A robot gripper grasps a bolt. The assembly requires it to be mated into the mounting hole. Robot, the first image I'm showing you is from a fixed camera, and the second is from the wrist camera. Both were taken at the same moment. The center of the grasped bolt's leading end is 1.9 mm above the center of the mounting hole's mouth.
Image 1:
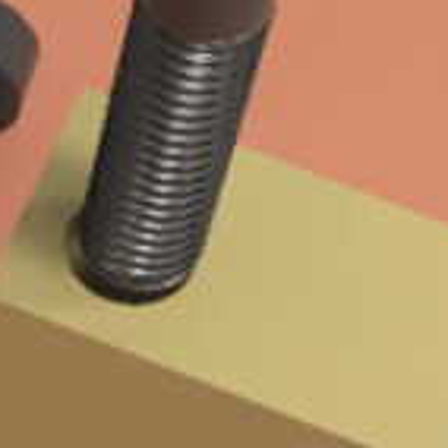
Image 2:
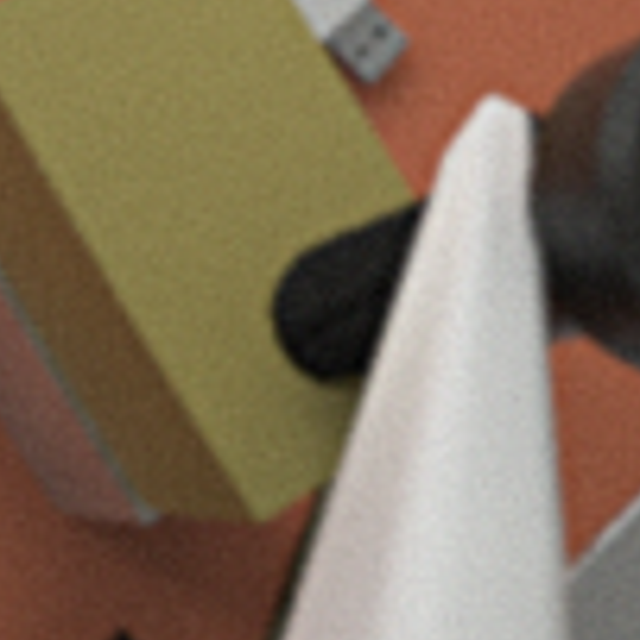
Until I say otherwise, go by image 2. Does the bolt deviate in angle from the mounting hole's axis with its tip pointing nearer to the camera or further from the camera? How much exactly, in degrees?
0°
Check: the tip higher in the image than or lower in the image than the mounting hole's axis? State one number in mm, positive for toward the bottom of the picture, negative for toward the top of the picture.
-1
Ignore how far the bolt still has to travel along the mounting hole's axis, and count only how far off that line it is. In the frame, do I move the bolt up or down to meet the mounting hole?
down
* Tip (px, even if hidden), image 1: (139, 241)
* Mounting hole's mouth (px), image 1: (130, 248)
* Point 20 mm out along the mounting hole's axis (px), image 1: (155, 155)
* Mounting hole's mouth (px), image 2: (345, 315)
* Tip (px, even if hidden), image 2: (345, 307)
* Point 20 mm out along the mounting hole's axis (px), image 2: (402, 299)
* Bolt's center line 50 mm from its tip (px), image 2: (512, 260)
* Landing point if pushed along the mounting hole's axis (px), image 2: (340, 309)
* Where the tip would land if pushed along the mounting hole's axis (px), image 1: (137, 250)
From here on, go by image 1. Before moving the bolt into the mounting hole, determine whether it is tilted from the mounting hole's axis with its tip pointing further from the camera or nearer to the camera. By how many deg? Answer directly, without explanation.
0°
